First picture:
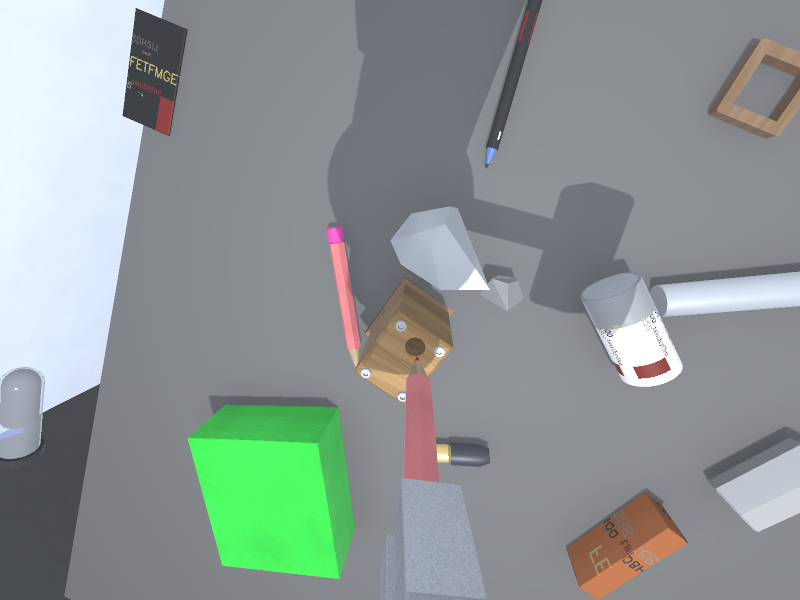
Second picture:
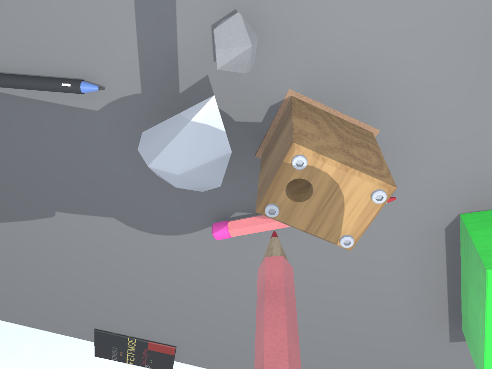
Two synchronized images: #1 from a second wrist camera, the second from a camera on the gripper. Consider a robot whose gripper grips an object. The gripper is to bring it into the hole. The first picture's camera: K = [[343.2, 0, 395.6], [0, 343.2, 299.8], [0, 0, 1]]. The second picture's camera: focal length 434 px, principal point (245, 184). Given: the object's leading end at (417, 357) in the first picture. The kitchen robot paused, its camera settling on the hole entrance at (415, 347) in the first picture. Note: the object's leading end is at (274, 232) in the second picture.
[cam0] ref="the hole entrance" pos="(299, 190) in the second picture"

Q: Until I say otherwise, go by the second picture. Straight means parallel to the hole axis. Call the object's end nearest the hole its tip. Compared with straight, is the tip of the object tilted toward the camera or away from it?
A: The tip is tilted 3.3° away from the camera.
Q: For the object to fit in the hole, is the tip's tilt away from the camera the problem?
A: Yes
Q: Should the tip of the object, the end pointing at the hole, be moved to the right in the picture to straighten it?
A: Yes
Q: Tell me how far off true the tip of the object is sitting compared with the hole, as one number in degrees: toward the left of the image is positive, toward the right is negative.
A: 2.0°
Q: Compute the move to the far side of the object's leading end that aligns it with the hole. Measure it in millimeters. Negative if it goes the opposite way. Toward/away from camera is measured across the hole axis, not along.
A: +1
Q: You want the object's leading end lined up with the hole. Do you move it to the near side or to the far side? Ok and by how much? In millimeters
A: 1 mm to the far side
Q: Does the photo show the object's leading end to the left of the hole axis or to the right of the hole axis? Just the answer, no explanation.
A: left
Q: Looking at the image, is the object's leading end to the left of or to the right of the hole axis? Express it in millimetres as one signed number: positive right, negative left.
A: -9
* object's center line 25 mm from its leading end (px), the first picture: (418, 390)
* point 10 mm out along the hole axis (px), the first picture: (414, 355)
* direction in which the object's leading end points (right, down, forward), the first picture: [0.04, -0.35, 0.94]
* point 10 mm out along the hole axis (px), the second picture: (300, 203)
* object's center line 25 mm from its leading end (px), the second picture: (275, 278)
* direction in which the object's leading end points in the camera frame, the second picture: [0.05, -0.45, 0.89]
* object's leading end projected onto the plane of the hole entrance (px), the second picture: (276, 188)
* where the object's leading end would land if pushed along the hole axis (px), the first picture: (419, 331)
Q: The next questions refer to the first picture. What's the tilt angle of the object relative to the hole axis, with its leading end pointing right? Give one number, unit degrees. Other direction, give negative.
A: -3.1
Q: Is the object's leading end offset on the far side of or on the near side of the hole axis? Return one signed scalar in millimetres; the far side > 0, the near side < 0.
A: -9
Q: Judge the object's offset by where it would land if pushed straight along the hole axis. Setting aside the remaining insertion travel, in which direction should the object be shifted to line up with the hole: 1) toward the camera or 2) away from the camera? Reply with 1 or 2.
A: 2
